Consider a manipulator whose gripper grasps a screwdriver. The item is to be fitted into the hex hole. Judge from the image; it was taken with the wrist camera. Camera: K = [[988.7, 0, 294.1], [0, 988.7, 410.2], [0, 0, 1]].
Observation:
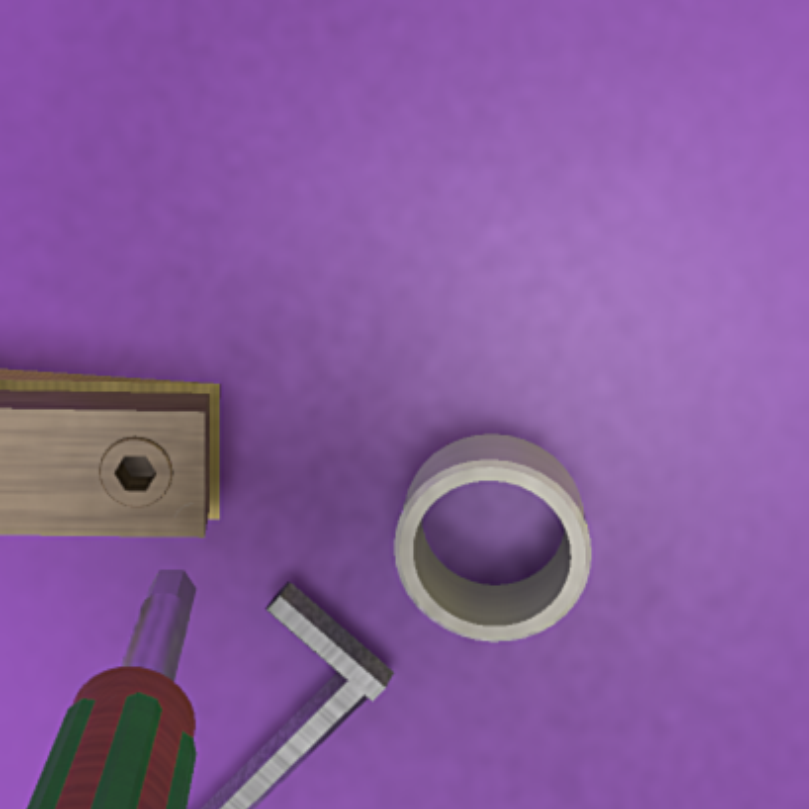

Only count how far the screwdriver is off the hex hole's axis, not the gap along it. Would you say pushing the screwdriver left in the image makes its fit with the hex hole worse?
No
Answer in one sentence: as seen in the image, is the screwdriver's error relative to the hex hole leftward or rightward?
Its error is rightward.
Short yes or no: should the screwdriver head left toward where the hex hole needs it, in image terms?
Yes
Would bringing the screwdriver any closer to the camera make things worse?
No
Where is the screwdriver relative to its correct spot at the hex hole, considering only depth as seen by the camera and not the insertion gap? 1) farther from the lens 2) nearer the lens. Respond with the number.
1
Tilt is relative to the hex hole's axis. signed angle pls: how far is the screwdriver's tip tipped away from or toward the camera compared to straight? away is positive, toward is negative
-3.7°
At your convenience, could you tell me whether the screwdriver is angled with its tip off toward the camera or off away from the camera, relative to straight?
Toward
